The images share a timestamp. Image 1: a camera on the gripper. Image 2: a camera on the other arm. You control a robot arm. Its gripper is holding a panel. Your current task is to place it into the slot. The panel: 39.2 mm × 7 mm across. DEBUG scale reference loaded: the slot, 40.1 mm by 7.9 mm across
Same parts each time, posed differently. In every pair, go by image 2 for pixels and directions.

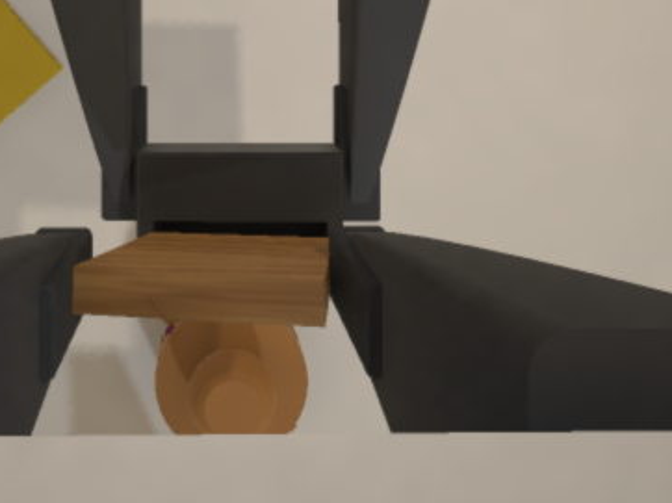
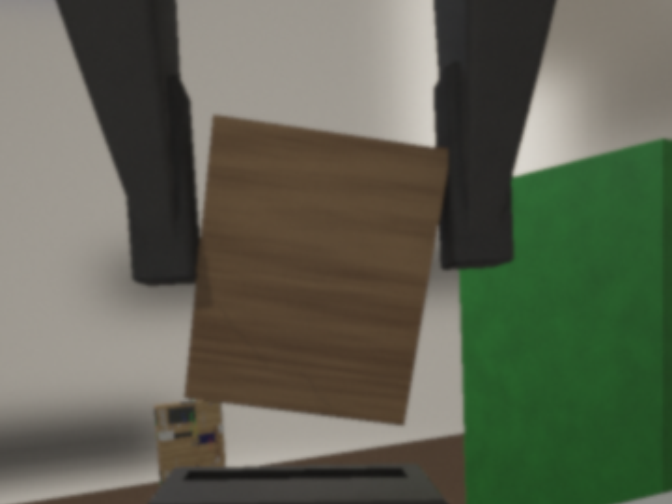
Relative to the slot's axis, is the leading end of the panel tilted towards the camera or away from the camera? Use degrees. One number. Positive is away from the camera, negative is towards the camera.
6
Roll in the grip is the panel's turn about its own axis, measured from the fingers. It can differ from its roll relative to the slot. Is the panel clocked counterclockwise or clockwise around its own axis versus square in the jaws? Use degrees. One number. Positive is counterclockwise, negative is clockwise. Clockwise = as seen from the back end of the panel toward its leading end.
-1
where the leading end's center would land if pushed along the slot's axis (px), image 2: x=295, y=474
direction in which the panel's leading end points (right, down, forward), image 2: [-0.14, 0.97, 0.21]

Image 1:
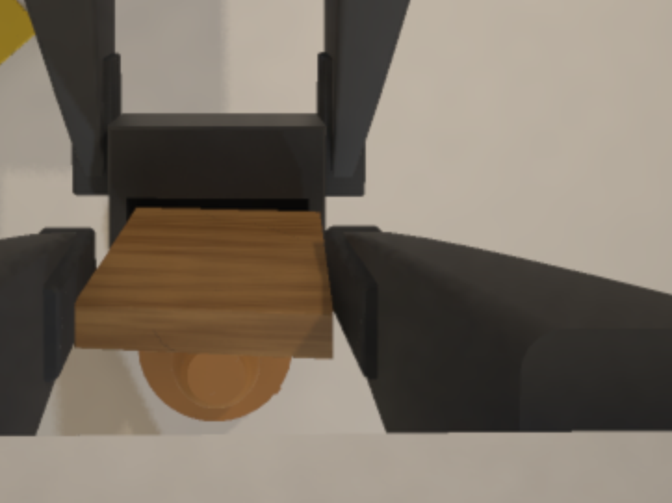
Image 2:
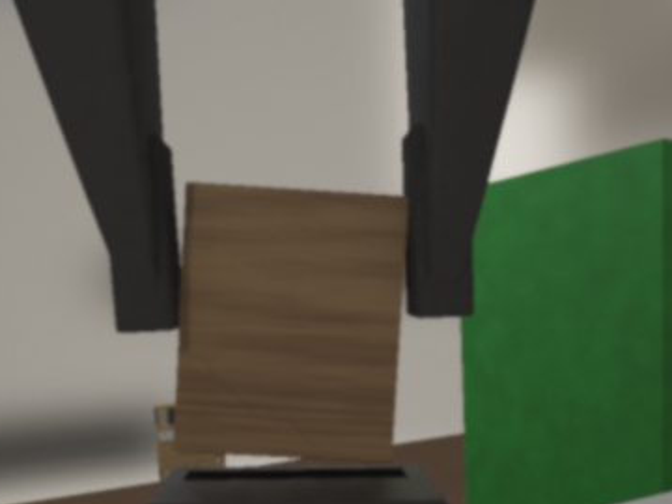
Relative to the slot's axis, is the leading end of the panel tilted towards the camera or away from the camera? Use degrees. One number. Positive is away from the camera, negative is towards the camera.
-3
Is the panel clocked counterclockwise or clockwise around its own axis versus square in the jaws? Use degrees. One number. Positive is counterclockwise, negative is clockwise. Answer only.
0
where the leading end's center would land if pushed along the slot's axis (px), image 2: x=283, y=472
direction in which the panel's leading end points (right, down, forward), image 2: [-0.06, 1.00, 0.05]

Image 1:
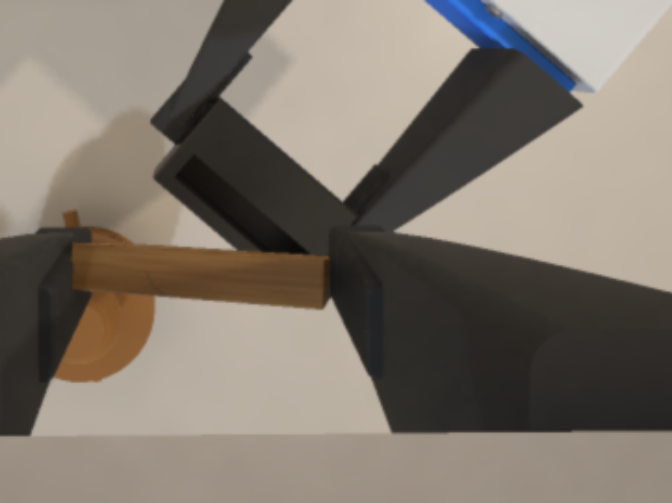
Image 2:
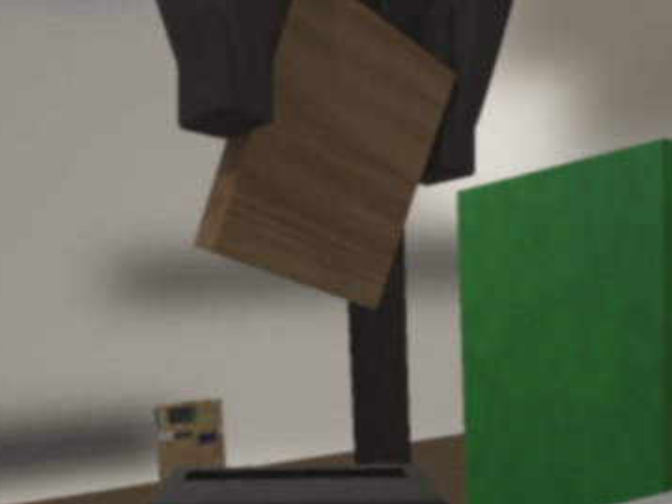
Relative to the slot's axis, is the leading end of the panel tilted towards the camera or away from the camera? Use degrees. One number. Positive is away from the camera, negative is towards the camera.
1
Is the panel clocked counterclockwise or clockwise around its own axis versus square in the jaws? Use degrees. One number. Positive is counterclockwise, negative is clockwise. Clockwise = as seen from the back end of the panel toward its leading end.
-4
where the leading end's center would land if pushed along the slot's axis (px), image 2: x=293, y=467
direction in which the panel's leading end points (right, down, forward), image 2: [-0.32, 0.94, 0.10]

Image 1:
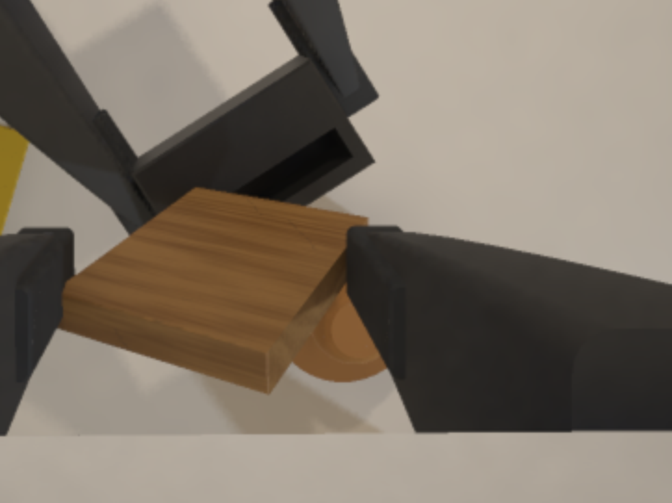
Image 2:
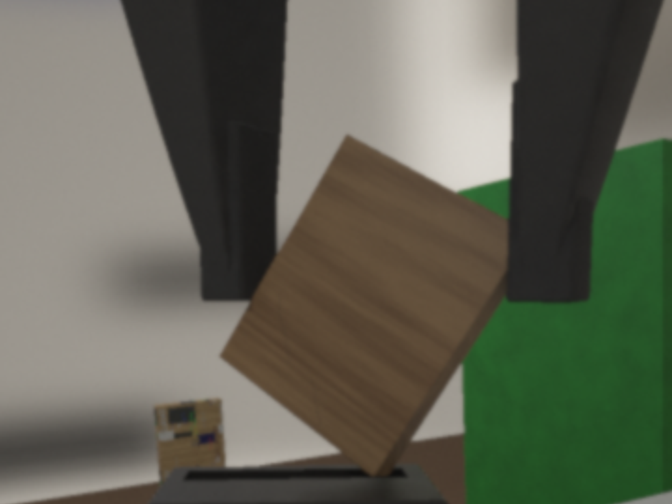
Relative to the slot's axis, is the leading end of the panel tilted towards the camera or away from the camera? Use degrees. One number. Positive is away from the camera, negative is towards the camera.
8
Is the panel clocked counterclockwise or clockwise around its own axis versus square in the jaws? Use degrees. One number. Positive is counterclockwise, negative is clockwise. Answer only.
3
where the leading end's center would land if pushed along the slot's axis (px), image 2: x=300, y=469
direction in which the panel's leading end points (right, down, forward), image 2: [-0.51, 0.84, 0.19]
